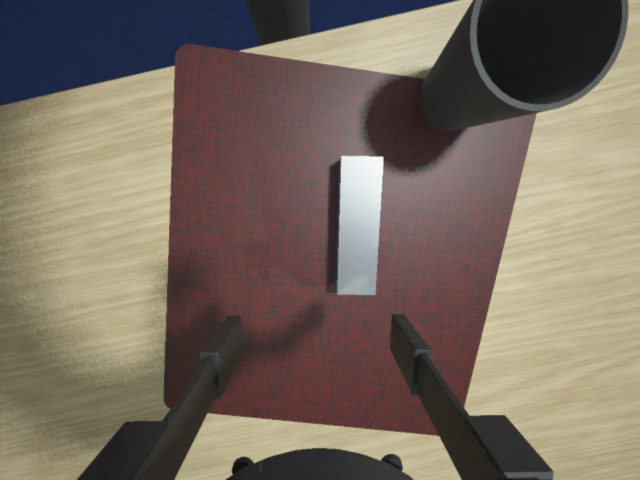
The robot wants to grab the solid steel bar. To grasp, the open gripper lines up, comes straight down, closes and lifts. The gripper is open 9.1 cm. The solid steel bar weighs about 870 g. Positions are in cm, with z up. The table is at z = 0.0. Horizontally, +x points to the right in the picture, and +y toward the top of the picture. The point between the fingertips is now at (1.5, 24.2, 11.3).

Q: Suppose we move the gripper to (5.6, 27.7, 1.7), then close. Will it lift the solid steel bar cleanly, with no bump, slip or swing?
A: Yes

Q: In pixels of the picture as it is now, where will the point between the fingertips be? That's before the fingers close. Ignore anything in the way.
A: (359, 246)
